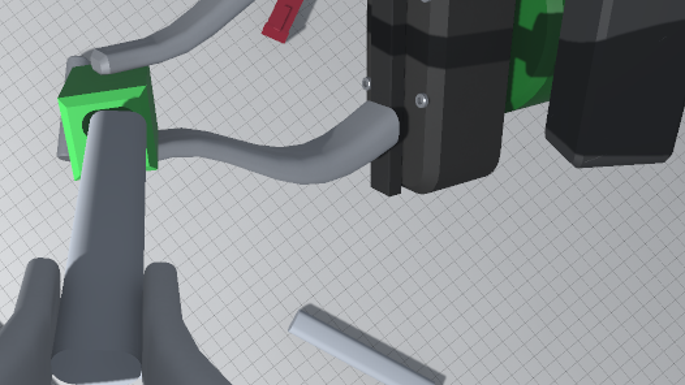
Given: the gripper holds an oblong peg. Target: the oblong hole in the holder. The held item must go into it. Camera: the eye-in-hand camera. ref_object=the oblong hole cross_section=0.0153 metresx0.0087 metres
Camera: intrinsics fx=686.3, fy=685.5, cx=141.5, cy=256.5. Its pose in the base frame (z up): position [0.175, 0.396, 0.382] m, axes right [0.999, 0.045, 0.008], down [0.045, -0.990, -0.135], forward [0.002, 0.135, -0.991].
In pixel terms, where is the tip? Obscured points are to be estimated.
(118, 125)

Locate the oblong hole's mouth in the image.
(109, 124)

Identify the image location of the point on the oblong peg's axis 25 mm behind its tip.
(113, 174)

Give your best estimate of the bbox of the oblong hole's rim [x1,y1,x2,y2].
[81, 106, 137, 140]

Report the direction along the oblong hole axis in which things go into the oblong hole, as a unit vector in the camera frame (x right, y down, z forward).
[0.02, -0.47, 0.88]

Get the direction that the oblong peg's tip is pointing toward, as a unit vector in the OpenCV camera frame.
[0.01, -0.61, 0.79]

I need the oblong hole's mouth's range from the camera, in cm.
19.1 cm

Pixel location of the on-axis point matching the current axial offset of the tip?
(107, 132)

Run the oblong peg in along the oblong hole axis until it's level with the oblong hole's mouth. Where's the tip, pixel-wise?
(119, 117)

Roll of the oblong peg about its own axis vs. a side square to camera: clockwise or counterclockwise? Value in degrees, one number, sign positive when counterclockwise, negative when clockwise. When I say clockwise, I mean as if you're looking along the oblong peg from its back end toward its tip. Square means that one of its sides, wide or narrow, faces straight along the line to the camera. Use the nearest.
+3

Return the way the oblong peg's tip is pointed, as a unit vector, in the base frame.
[-0.01, 0.71, -0.70]

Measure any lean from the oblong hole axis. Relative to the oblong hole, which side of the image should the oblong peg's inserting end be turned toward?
Right

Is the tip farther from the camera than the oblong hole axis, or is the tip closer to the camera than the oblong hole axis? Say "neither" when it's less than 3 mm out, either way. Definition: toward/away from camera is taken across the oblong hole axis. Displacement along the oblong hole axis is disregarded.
neither

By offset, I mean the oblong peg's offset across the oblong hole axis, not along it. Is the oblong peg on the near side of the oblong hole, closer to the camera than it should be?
Yes

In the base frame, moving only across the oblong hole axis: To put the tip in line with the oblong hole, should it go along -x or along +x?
-x

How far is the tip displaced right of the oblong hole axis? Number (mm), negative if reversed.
+2.3

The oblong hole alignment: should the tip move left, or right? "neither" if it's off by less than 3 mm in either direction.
neither

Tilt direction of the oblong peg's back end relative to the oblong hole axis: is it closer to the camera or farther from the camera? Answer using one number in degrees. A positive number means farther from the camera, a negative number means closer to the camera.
+9

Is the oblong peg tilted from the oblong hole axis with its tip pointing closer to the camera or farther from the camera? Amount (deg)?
9° closer

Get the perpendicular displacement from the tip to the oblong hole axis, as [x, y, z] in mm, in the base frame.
[-2.6, -1.6, -1.1]

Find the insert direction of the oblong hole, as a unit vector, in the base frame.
[0.00, 0.58, -0.81]

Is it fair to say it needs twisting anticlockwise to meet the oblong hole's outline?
Yes

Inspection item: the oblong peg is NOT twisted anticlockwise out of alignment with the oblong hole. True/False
True
